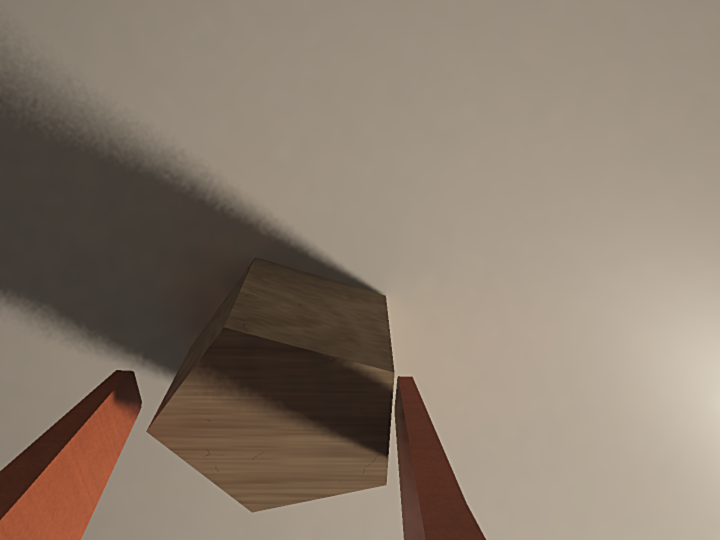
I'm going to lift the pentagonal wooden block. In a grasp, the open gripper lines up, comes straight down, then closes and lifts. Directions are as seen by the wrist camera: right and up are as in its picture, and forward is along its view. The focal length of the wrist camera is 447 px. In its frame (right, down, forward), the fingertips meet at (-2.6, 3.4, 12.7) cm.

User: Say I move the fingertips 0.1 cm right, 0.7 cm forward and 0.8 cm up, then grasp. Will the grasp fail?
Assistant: No.

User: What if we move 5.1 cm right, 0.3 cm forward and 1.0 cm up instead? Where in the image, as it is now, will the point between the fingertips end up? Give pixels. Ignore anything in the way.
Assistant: (444, 350)

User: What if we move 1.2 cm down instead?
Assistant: (267, 432)

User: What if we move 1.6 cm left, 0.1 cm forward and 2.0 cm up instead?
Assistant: (213, 320)
